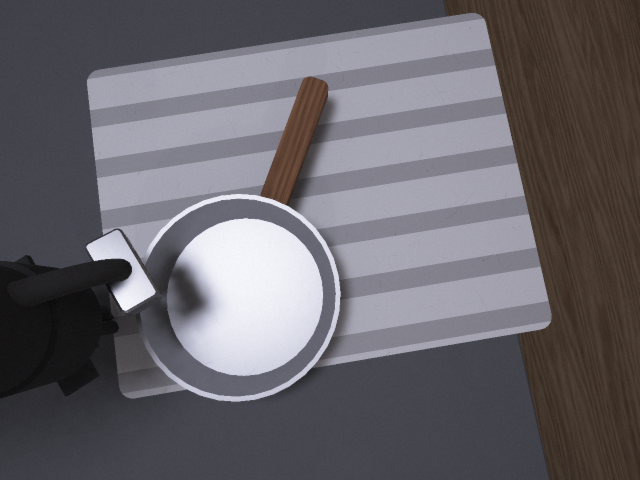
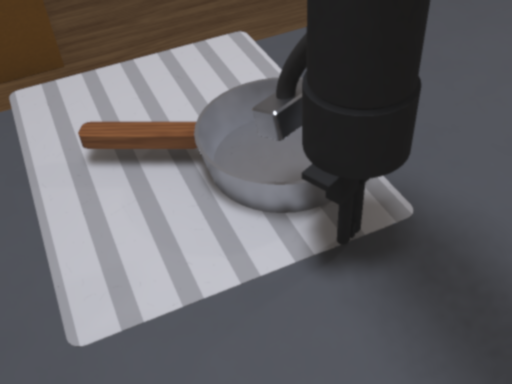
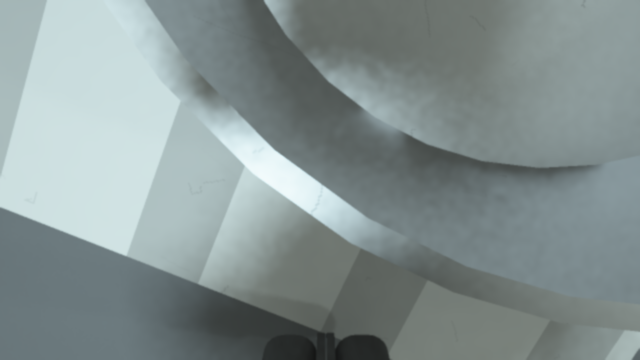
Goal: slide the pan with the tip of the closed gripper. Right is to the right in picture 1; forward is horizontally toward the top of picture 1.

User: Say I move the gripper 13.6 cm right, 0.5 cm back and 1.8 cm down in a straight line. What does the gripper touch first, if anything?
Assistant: The pan
